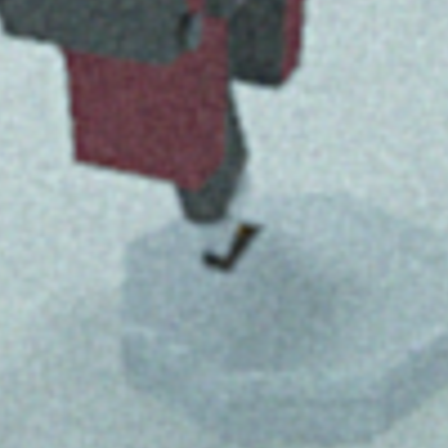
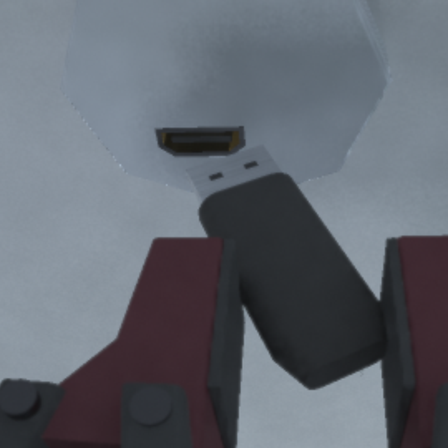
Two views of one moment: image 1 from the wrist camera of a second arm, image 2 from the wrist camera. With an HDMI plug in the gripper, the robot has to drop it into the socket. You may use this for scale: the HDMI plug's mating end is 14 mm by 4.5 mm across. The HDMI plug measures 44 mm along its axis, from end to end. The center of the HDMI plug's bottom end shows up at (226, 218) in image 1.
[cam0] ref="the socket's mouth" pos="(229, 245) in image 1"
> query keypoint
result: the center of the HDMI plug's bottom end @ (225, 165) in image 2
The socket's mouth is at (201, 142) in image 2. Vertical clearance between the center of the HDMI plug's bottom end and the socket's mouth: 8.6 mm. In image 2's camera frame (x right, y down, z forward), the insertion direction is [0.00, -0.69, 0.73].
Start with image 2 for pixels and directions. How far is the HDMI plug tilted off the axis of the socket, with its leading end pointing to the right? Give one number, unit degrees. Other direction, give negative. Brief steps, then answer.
Leading end at (225, 165)
30 mm back along its center line: (302, 291)
If it were straight, that would be at (207, 309)
The difference has a component of 90.7 px to the right
At about 7.11 px/mm, that's 90.7 / 7.11 = 12.8 mm
Its tail end leans asin(12.8 / 30) = 25° that way, so its leading end points to the left
=> -25
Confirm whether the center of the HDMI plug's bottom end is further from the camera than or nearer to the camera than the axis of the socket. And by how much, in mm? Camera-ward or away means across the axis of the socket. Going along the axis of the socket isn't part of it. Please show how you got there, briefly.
Image 2: leading end at (225, 165), socket at (201, 142)
Image 1: leading end at (226, 218), socket at (229, 245)
Let g be the gap along the axis, d the offset away from image 2's camera, and s the offset to the right in image 2
s ≈ 5.0 mm
In image 2 it looks 3.2 mm out along the axis: 0.65 g + 0.76 d - 0.02 s = 3.2
In image 1 it looks -0.4 mm across the axis (right is positive): -0.82 d - 0.57 s = -0.4
Solving: g = 8.6 mm, d = -3.0 mm
=> 3.0 mm nearer
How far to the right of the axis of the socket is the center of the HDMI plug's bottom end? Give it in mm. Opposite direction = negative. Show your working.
Leading end at (225, 165), socket at (201, 142)
Gap along the axis ≈ 8.6 mm
Pushed straight in, it lands at (229, 133)
Its miss has a component of 27.2 px to the right
Scale that way ≈ 5.47 px/mm
Offset = 27.2 / 5.47 = 5.0 mm
=> 5.0
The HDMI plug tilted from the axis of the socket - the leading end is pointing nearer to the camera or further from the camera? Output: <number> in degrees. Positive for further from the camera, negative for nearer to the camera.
7
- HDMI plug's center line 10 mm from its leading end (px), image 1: (215, 181)
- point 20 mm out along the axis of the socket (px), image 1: (227, 137)
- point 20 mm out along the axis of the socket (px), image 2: (186, 221)
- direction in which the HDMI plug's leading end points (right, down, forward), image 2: [-0.44, -0.61, 0.66]
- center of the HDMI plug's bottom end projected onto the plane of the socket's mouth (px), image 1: (227, 263)
